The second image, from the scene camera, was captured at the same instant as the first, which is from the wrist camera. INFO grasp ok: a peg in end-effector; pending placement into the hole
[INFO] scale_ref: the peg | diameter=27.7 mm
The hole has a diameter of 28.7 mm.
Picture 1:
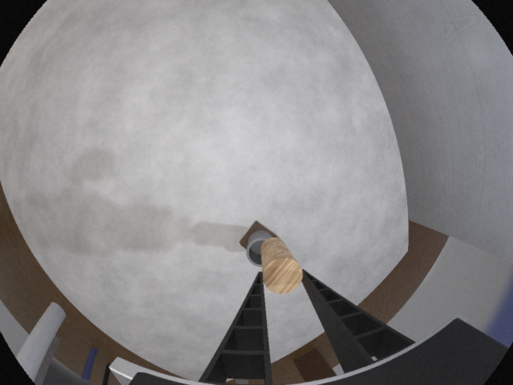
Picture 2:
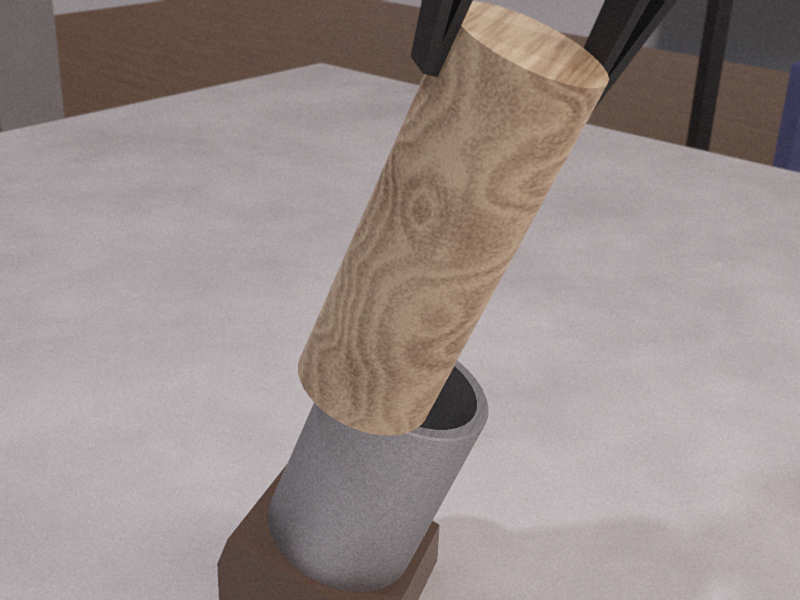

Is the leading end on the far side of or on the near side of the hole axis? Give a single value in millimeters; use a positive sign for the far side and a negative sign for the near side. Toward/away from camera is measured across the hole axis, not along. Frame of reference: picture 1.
-1.0

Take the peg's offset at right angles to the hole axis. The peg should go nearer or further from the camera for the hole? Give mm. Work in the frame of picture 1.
Further, 1.0 mm.

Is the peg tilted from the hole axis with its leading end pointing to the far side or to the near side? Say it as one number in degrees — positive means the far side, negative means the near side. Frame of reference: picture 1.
2

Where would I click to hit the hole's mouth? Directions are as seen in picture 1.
[261, 252]

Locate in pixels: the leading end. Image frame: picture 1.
[273, 249]

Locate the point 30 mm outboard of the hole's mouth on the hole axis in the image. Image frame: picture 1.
[262, 262]

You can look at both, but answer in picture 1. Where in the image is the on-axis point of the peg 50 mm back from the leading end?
[278, 264]

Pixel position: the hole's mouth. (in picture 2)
[413, 381]

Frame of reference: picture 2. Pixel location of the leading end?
[364, 385]

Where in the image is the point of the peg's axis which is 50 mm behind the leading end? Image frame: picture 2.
[466, 176]

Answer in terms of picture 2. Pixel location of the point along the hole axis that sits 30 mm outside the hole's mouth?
[470, 264]

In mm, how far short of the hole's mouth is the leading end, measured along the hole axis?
0.6 mm

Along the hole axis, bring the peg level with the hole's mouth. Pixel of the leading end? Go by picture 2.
[363, 387]

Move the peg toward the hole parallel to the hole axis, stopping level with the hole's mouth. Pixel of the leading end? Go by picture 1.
[273, 249]
